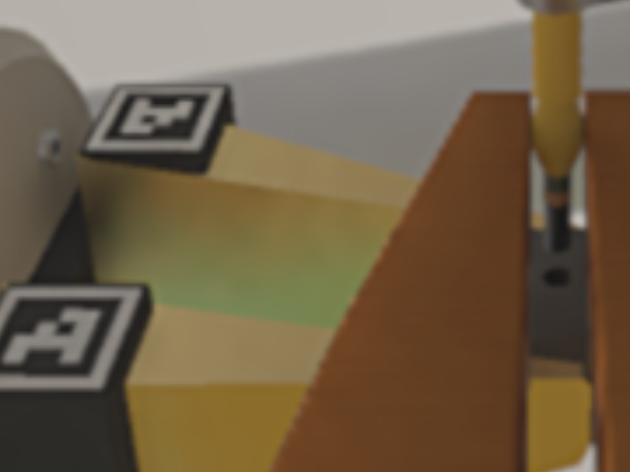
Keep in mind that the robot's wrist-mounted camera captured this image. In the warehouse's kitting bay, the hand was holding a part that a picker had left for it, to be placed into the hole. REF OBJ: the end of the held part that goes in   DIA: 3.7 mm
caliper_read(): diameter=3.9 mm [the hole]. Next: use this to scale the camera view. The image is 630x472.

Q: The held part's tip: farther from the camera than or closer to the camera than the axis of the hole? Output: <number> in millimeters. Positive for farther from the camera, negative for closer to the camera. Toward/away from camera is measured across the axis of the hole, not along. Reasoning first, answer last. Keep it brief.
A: Tip at (557, 243), hole at (558, 277)
Gap along the axis ≈ 5.5 mm
Pushed straight in, it lands at (558, 277)
Its miss has a component of 0.4 px closer to the camera
Scale that way ≈ 5.25 px/mm
Offset = 0.4 / 5.25 = 0.1 mm
=> -0.1
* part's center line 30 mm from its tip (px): (557, 41)
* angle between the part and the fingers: 93°
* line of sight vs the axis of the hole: 49°
